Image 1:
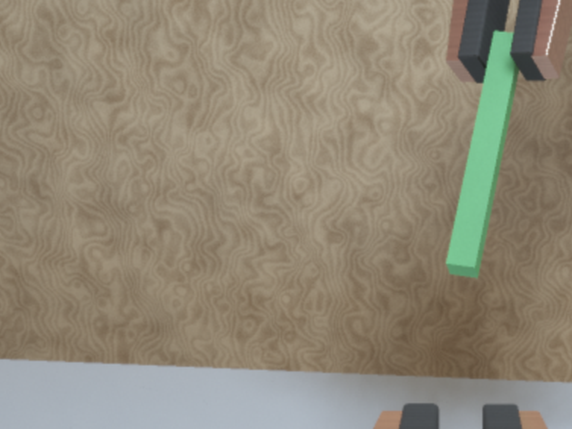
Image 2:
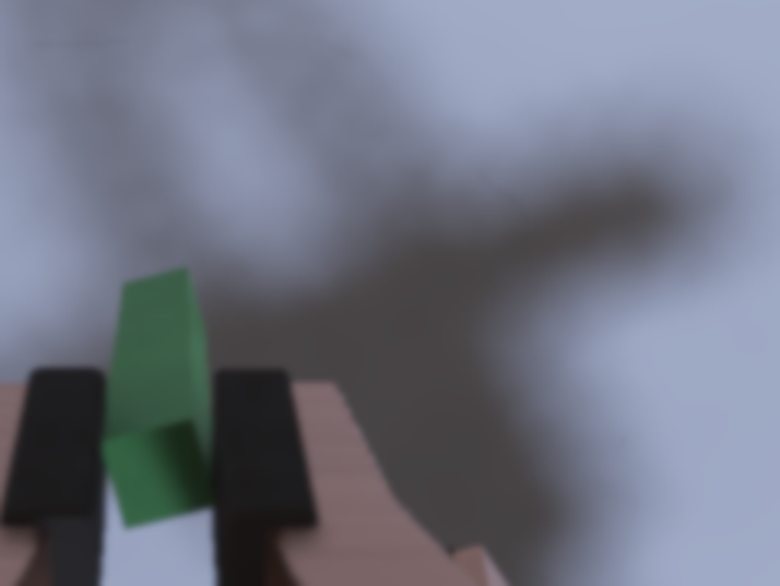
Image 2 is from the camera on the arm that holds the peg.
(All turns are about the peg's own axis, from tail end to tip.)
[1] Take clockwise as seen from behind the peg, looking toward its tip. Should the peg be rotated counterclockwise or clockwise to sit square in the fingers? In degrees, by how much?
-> 15° clockwise
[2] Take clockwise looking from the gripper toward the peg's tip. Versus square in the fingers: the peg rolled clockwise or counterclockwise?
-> counterclockwise
